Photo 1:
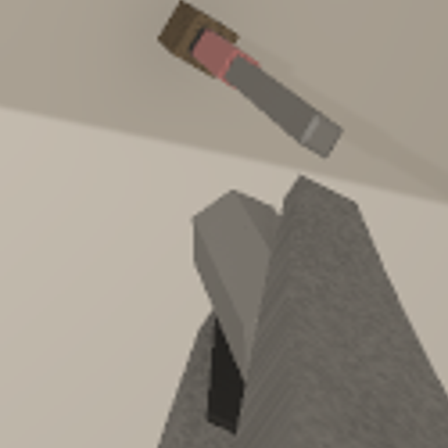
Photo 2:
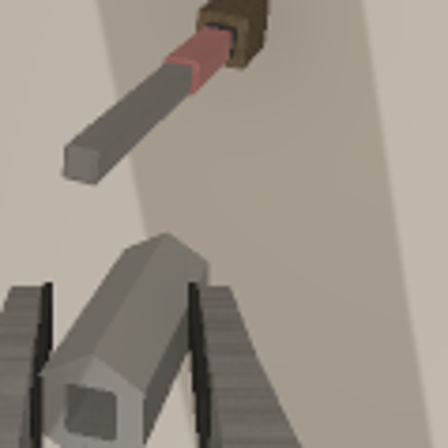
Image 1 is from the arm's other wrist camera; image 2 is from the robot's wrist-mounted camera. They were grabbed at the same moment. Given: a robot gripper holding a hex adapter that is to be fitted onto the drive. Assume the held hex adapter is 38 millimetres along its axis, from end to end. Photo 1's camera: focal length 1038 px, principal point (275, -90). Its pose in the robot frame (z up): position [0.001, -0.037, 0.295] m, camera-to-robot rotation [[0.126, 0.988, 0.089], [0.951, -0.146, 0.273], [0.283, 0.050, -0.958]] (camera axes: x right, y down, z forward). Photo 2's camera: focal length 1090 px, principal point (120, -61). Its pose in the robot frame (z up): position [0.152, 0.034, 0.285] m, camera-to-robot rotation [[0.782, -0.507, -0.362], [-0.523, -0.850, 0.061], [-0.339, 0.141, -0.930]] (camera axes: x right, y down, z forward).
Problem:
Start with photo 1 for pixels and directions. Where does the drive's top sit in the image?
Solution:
(323, 137)
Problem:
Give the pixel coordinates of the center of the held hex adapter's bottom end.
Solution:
(233, 234)
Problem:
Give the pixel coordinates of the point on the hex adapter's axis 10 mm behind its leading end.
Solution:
(247, 259)
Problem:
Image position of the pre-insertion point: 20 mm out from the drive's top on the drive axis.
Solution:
(363, 169)
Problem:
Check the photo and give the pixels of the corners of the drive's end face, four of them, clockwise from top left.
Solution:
(318, 118), (342, 131), (327, 157), (304, 143)
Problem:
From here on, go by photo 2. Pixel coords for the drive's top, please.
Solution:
(78, 166)
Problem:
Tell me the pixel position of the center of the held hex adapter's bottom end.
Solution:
(166, 278)
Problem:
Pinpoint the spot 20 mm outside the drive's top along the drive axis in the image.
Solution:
(30, 210)
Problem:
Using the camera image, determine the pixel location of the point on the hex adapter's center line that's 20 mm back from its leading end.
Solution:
(130, 341)
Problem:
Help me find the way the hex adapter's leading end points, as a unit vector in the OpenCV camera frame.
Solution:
[0.29, -0.15, 0.95]
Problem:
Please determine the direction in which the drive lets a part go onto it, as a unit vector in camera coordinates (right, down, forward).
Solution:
[0.34, -0.14, 0.93]
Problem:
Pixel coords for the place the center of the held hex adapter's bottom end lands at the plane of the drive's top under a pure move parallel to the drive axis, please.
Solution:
(185, 250)
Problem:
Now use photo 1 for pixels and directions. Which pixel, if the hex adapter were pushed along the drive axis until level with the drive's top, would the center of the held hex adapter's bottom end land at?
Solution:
(218, 212)
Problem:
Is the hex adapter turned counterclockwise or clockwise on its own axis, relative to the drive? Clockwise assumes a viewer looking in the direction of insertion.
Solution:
counterclockwise
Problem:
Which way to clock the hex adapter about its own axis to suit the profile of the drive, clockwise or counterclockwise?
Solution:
clockwise
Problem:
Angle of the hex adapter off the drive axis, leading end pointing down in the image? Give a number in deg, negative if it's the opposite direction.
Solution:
-3
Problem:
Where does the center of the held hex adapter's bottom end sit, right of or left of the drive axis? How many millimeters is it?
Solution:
19.4 mm left
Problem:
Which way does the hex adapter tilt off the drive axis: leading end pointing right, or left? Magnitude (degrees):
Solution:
2° right
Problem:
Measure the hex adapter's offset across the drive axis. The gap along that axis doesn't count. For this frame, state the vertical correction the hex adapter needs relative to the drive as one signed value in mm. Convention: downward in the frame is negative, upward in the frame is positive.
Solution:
+11.8 mm
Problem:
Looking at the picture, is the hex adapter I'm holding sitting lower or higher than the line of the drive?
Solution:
lower
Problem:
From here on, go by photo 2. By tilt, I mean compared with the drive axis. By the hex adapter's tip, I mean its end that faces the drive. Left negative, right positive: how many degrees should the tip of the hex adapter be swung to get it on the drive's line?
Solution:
3°
